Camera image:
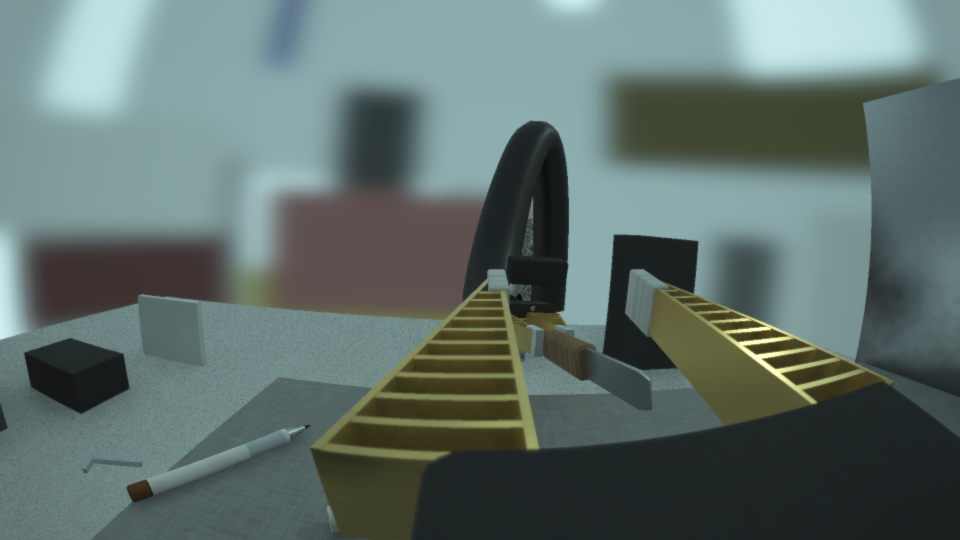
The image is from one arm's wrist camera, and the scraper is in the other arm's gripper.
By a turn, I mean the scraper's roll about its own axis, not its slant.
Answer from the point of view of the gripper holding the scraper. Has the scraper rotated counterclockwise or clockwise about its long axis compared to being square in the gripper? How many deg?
11 degrees clockwise
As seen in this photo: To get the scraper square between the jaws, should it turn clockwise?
Yes
